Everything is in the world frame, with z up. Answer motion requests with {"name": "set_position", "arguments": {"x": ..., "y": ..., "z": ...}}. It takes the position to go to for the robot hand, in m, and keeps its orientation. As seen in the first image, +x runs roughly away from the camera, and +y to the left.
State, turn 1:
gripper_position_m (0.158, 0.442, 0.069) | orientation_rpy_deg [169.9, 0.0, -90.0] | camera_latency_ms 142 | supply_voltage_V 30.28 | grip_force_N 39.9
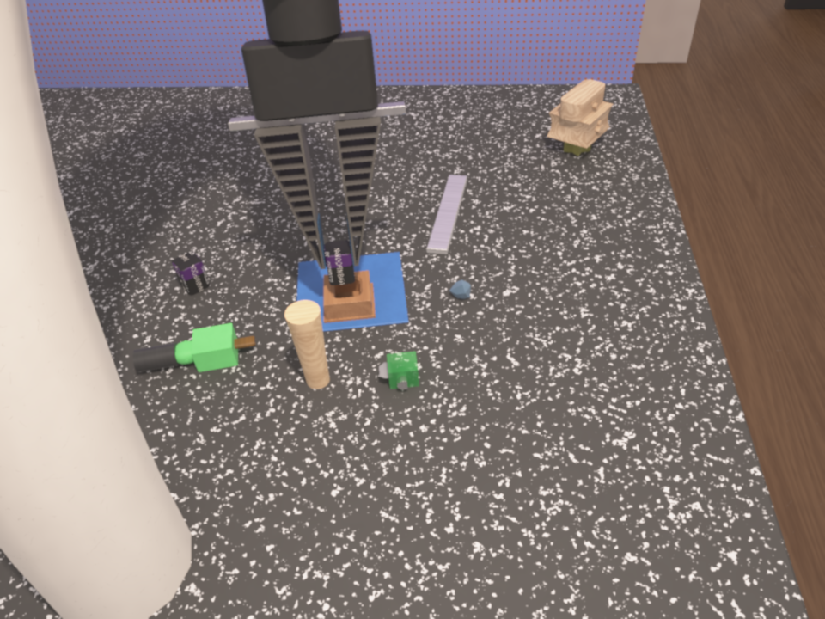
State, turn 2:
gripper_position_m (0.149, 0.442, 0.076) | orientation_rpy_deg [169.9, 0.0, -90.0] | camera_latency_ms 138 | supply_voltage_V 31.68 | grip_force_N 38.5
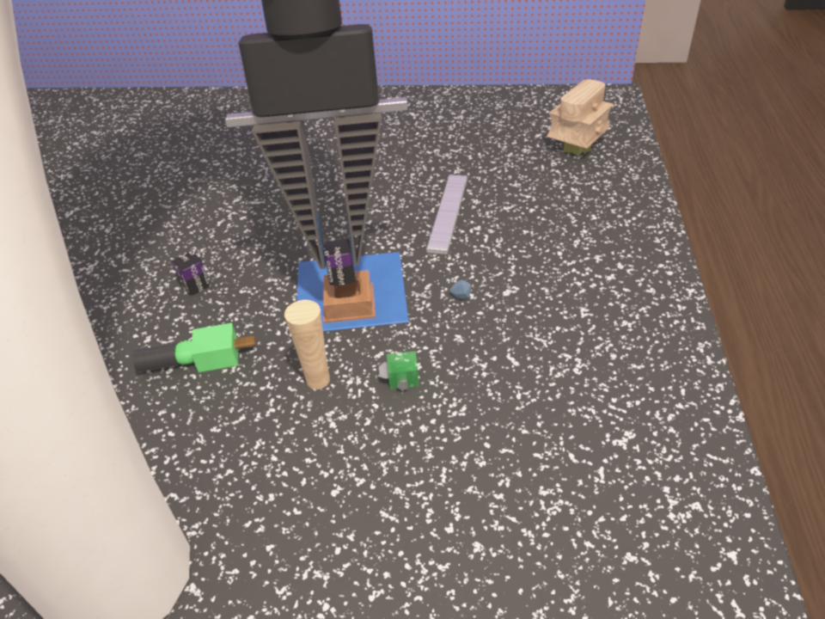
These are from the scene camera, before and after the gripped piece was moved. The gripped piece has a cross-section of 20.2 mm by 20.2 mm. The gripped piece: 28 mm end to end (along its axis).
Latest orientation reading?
[169.9, 0.0, -90.0]
